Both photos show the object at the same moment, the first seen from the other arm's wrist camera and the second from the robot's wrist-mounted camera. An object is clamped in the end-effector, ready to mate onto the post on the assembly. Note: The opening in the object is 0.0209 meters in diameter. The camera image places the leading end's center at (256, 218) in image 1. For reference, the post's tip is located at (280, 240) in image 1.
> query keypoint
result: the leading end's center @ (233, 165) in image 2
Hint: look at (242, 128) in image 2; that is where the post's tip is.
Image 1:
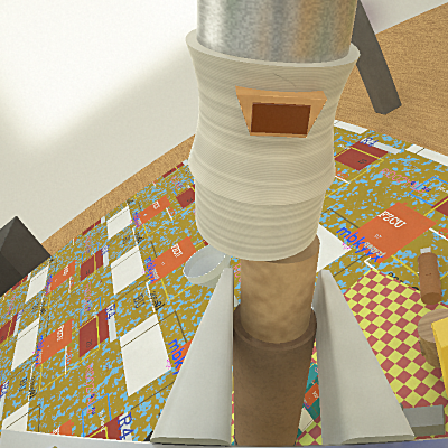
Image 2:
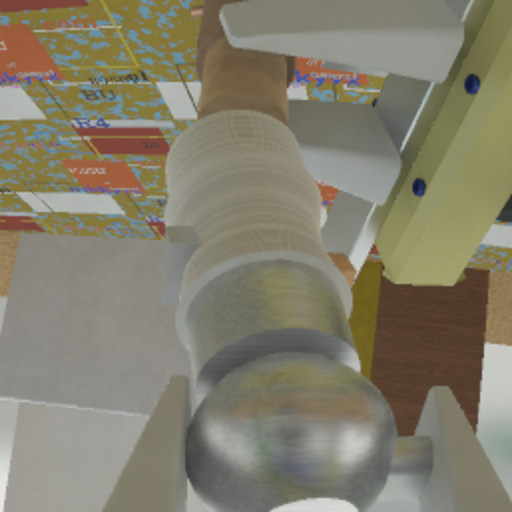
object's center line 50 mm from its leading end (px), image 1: (275, 12)
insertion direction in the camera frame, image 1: [0.01, 0.75, 0.66]
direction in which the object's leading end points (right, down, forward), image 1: [-0.04, 0.64, 0.77]
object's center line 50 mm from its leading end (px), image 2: (269, 339)
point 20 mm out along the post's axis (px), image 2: (239, 186)
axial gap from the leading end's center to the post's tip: 5.9 mm
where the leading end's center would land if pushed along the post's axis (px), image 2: (234, 149)
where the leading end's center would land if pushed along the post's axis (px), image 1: (256, 239)

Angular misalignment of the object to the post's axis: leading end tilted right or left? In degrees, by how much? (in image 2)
left, 9°

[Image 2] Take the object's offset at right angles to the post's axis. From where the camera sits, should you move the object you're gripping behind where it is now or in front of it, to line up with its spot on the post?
In front

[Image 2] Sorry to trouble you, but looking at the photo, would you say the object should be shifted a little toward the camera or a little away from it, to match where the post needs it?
toward

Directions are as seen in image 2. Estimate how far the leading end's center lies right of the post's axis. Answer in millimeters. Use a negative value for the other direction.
-1.4

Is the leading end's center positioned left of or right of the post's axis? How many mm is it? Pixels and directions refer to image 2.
left, 1.4 mm

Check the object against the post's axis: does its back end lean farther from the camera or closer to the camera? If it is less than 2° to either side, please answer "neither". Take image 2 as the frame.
neither

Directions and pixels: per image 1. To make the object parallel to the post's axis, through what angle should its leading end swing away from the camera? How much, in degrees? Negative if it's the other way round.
-9

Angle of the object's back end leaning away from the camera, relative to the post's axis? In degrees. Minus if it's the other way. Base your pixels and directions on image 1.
-9
